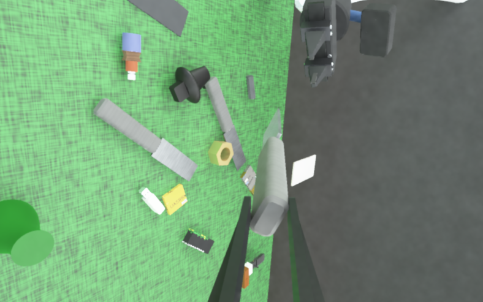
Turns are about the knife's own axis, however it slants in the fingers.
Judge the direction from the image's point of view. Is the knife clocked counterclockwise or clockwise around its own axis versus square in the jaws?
Clockwise
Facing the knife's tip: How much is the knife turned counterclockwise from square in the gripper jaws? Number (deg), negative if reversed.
26
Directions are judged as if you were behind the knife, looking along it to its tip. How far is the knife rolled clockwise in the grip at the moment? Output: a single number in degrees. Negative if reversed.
26
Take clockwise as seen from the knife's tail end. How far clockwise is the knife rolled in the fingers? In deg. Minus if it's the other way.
26
